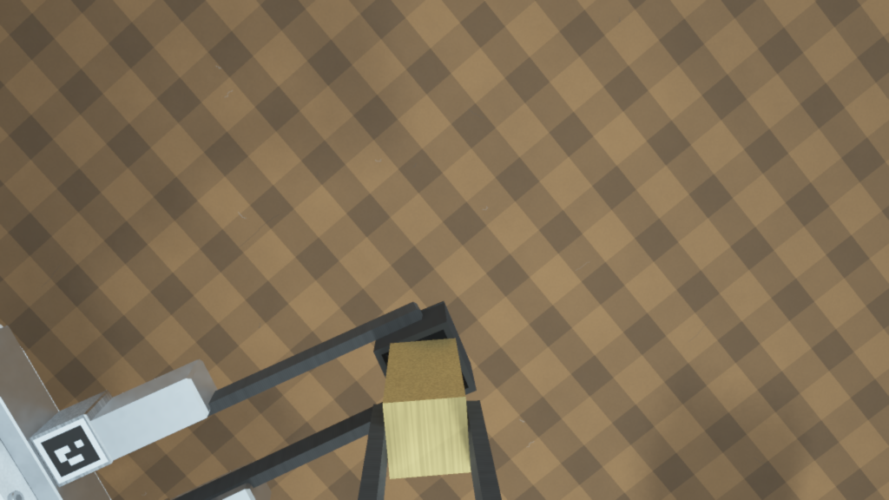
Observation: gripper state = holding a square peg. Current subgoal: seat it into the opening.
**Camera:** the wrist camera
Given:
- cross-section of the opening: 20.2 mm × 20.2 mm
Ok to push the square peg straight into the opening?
No. Roll the square peg 18 degrees counterclockwise, as seen from its tail end. Then push it straight in.
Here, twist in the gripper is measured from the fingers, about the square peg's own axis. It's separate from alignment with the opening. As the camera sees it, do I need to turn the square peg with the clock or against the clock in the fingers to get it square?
with
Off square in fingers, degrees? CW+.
-3°
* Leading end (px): (425, 371)
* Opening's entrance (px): (425, 371)
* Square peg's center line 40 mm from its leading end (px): (427, 434)
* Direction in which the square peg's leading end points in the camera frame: [-0.04, -0.20, 0.98]
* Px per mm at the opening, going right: 3.3
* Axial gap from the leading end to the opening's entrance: 0.2 mm
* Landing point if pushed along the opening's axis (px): (425, 371)
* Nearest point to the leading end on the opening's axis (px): (425, 371)
